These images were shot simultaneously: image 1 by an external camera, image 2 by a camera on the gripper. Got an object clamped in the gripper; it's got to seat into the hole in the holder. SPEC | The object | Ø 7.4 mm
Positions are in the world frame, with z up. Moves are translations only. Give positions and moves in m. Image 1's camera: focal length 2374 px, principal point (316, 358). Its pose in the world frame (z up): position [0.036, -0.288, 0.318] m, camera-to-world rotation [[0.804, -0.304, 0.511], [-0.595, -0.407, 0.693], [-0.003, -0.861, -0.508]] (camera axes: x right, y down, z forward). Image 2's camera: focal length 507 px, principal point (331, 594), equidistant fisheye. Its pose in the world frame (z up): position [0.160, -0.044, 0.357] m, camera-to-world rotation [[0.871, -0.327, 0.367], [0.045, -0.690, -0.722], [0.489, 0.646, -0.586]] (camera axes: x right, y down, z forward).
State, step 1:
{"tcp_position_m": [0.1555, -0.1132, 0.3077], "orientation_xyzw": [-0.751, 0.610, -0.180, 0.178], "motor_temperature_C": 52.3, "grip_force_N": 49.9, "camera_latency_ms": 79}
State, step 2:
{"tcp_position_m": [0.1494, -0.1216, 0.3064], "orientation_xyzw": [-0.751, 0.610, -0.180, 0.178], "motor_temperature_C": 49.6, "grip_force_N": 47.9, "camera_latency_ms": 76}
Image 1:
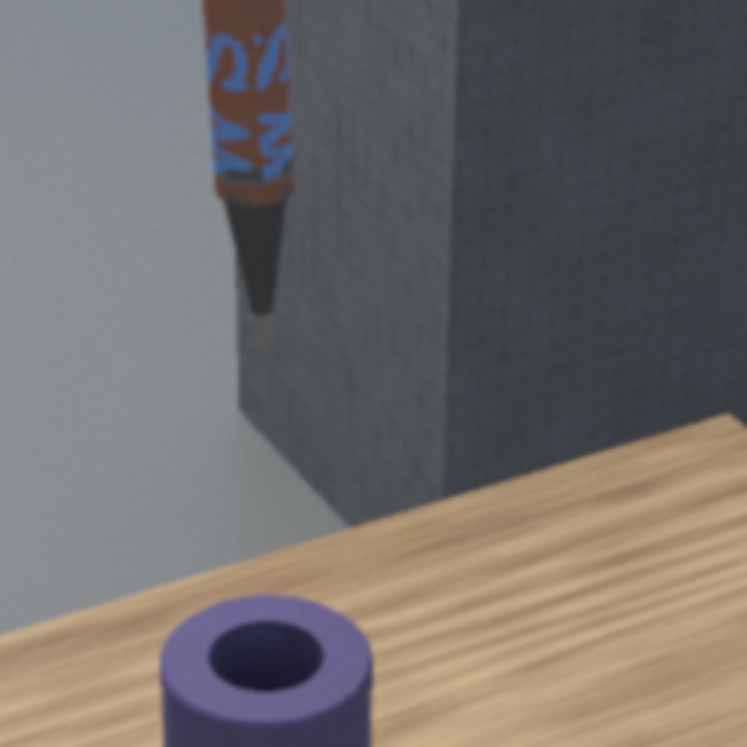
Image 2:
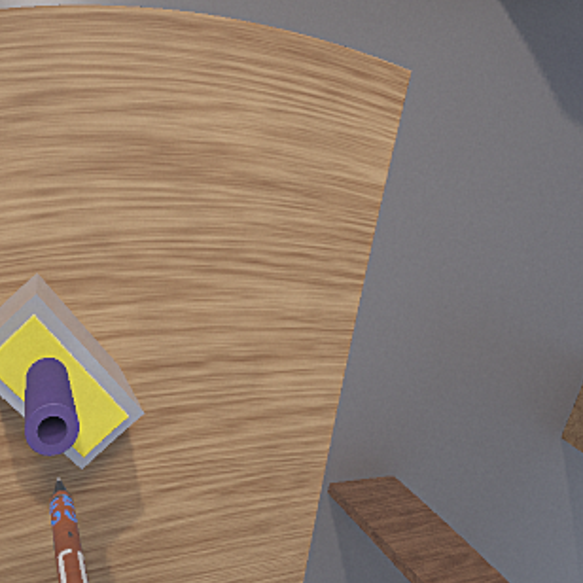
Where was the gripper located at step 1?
[0.1555, -0.1132, 0.3077]
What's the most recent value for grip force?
47.9 N
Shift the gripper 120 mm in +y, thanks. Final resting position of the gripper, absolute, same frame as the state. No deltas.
[0.1494, -0.0016, 0.3064]
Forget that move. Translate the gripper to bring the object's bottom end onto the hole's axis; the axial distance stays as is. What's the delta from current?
[0.0002, 0.0009, 0.0000]
